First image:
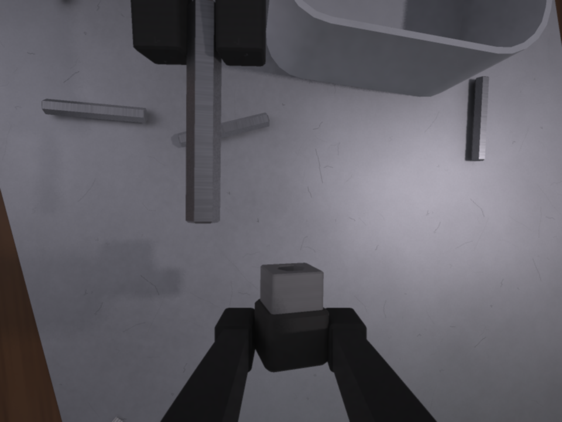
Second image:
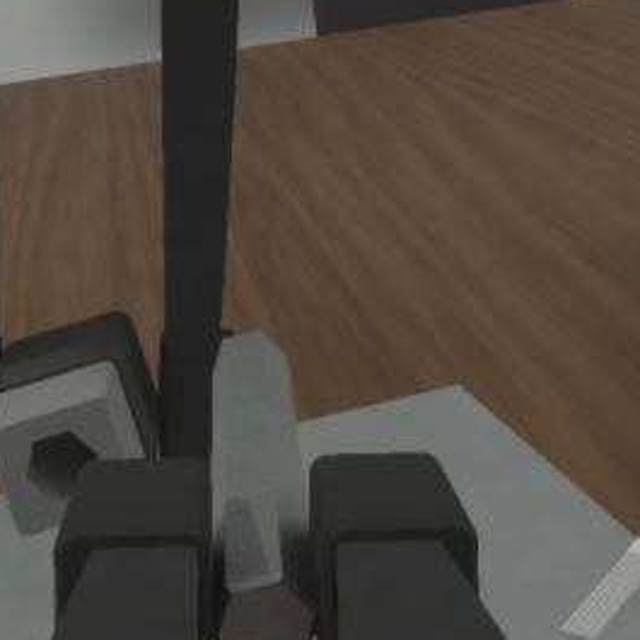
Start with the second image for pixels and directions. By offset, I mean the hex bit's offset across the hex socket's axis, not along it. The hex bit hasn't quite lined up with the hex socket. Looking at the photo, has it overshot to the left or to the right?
It has overshot to the right.

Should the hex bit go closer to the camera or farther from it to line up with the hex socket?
Farther

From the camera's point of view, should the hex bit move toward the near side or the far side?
Toward the far side.

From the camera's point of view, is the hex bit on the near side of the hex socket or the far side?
The near side.

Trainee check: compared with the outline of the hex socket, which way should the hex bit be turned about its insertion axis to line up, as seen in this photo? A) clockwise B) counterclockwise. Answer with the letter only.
B

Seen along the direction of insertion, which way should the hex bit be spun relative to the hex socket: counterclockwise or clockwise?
It should be spun counterclockwise.
